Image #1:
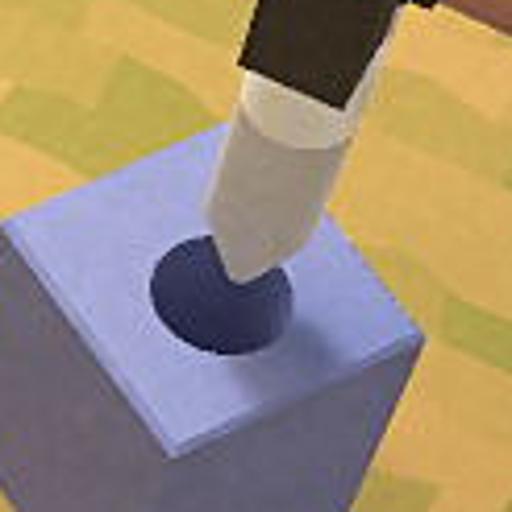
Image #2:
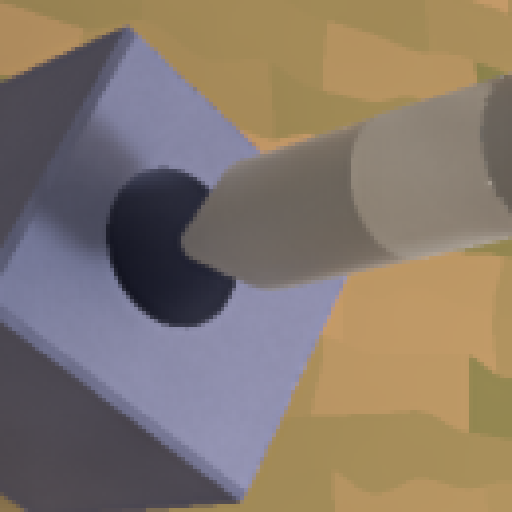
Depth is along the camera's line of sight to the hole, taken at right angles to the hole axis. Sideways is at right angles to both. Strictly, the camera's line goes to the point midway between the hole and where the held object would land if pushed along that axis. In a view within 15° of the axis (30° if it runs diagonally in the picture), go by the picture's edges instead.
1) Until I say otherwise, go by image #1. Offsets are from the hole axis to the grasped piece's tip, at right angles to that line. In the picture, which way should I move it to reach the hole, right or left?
left
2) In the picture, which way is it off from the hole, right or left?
right
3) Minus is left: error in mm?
1 mm
